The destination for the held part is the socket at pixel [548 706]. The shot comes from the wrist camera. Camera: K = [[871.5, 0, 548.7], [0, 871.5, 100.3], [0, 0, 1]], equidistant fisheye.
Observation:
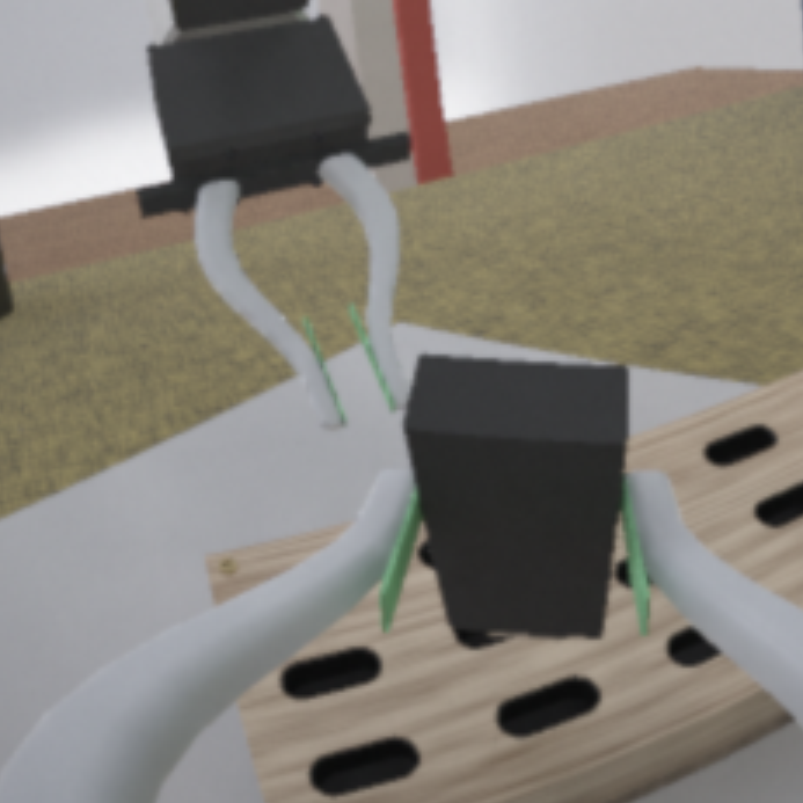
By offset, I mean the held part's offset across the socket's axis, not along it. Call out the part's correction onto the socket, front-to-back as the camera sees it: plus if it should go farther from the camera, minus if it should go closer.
-10.0 mm
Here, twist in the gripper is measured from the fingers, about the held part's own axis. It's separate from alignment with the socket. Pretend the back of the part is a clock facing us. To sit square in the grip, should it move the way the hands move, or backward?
It should move backward, 4.2°.
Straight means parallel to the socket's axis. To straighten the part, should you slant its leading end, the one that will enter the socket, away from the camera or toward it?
toward
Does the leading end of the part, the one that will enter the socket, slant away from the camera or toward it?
away
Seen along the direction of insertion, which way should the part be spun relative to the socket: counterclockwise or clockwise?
It should be spun counterclockwise.
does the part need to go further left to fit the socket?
no
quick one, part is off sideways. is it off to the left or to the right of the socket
to the left
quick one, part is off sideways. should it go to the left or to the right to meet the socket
to the right
